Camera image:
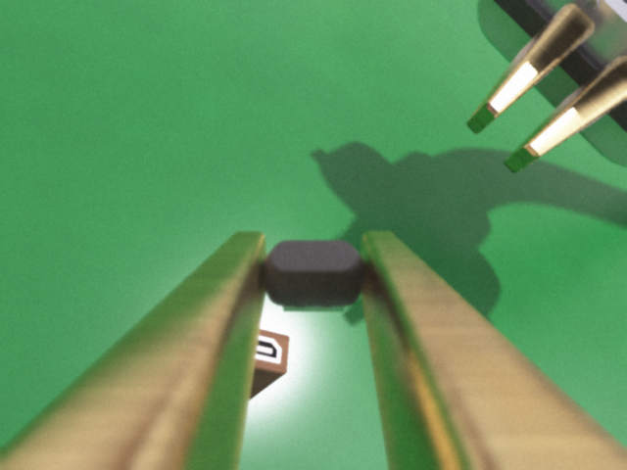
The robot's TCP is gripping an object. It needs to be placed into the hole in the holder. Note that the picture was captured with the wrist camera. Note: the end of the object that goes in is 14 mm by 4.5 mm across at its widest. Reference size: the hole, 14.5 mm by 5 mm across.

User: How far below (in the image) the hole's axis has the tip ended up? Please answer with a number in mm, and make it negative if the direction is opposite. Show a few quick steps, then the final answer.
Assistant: Tip at (313, 302), hole at (255, 346)
Gap along the axis ≈ 38.4 mm
Pushed straight in, it lands at (256, 356)
Its miss has a component of 9.6 px toward the bottom of the picture
Scale that way ≈ 3.2 px/mm
Offset = 9.6 / 3.2 = 3.0 mm
=> 3.0
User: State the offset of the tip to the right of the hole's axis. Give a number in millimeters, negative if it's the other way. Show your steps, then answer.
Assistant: Tip at (313, 302), hole at (255, 346)
Gap along the axis ≈ 38.4 mm
Pushed straight in, it lands at (256, 356)
Its miss has a component of 1.3 px to the right
Scale that way ≈ 3.16 px/mm
Offset = 1.3 / 3.16 = 0.4 mm
=> 0.4
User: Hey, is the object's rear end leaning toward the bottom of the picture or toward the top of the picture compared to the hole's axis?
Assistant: Down
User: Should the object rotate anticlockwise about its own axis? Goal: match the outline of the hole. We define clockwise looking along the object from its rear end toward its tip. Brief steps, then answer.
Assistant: Across its tip, its midline runs from (283, 302) to (343, 302)
Matched to the hole, that would run from (283, 300) to (343, 305)
So it's rolled about 5° anticlockwise
=> No
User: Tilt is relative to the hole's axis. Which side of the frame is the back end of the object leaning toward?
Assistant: Left
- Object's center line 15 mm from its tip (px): (313, 278)
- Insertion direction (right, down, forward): [-0.45, 0.54, 0.72]
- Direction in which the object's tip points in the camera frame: [0.00, 0.47, 0.88]
